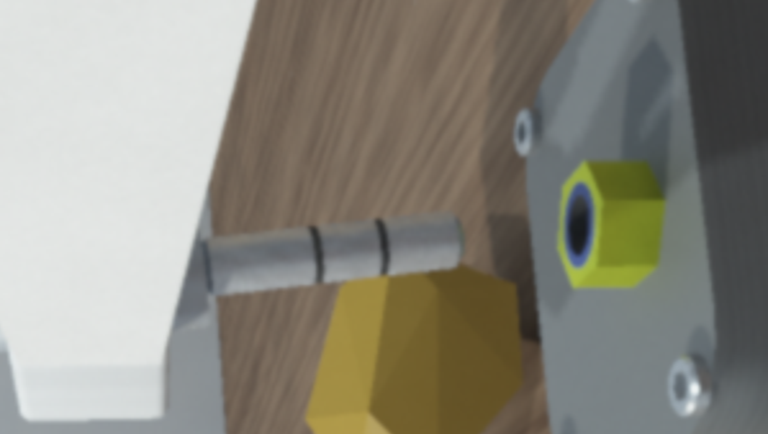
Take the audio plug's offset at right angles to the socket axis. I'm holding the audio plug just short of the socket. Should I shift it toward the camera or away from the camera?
I should shift it toward the camera.

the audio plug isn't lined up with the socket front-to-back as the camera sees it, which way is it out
back, away from the camera

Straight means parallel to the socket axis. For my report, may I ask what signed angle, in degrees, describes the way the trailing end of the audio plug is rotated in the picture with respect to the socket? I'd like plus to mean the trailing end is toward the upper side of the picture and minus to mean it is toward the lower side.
-5.4°

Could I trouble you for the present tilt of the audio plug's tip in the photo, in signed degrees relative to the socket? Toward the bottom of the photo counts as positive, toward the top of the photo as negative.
-5.4°

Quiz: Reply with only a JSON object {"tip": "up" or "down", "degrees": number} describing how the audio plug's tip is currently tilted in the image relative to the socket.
{"tip": "up", "degrees": 5.4}

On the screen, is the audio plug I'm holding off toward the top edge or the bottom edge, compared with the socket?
bottom

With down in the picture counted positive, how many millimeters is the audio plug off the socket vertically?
1.2 mm

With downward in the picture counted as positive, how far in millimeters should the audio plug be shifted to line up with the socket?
-1.2 mm
